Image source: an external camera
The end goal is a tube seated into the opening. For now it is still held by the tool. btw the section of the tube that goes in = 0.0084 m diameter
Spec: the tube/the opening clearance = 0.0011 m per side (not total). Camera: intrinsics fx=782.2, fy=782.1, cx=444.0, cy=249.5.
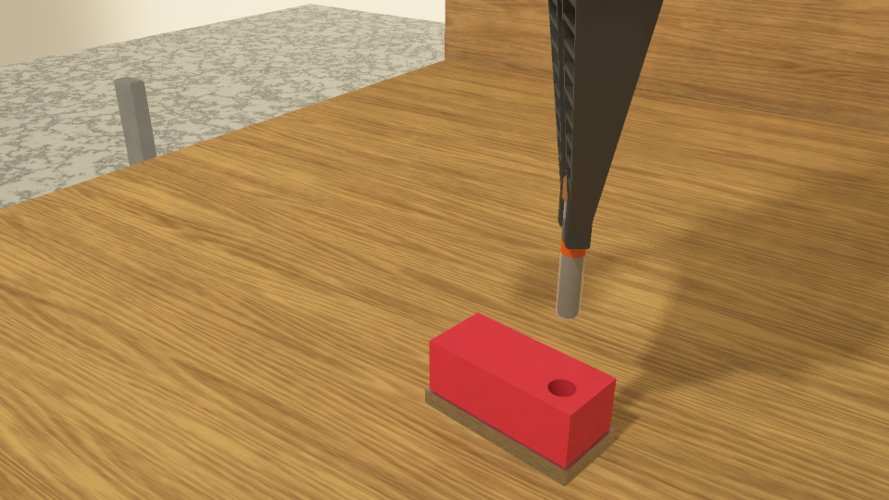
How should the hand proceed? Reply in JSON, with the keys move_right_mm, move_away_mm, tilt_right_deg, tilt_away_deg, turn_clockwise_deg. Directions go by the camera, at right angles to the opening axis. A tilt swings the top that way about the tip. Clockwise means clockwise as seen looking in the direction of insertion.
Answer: {"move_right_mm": 0.4, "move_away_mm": 0.7, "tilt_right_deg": 0, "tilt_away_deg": 0, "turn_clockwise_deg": 0}
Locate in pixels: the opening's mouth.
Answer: (561,387)
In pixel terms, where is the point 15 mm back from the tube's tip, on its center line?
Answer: (570,277)
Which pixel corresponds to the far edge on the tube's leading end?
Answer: (567,310)
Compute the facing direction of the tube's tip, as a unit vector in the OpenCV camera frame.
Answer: [-0.01, 0.89, 0.45]
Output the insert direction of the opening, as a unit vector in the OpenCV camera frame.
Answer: [-0.01, 0.89, 0.45]
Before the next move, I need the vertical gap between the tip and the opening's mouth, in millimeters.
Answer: 31.2
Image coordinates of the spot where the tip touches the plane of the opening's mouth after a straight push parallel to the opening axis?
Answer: (560,388)
